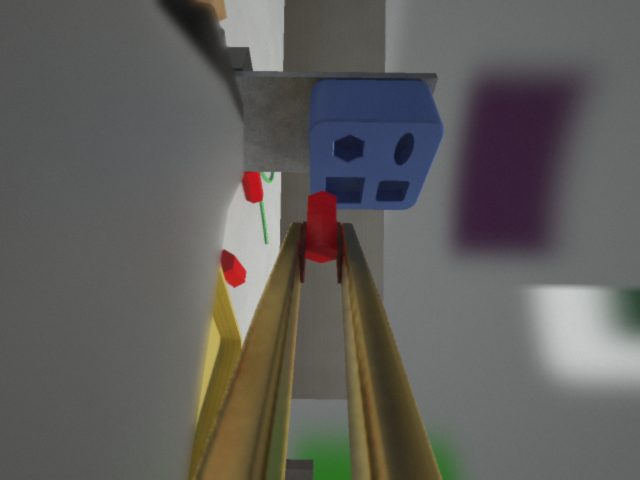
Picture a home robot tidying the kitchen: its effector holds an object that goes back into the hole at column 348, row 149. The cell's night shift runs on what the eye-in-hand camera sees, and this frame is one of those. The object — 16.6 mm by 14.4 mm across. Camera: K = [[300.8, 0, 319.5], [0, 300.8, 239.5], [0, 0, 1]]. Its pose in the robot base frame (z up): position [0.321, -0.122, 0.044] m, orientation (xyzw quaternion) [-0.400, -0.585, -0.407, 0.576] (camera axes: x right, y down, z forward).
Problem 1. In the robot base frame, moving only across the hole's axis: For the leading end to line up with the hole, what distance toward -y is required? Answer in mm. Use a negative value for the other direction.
16.2
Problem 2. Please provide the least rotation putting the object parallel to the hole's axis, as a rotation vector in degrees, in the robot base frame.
[0, 0, 0]
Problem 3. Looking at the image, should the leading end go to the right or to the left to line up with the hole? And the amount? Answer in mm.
Right, 14.3 mm
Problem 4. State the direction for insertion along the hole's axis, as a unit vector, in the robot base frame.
[-0.97, 0.24, 0.00]
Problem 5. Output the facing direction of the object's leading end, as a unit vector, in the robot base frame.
[-0.97, 0.24, 0.00]
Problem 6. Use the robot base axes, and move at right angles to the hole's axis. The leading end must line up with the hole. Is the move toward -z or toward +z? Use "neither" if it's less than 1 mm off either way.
+z
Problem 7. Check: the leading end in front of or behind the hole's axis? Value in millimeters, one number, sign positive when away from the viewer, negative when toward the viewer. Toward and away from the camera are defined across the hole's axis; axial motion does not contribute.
15.9
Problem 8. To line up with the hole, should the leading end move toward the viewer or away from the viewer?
Toward
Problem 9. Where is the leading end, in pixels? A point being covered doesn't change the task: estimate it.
[322, 201]
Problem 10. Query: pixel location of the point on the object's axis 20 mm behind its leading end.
[321, 232]
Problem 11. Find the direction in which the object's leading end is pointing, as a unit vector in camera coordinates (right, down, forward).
[0.01, -0.83, 0.56]
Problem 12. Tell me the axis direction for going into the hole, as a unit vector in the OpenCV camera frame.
[0.01, -0.83, 0.56]
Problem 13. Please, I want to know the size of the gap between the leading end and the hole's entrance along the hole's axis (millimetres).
21.2 mm
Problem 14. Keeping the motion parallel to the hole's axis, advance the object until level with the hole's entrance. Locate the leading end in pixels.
[322, 173]
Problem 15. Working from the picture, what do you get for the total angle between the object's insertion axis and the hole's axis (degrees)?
0 degrees
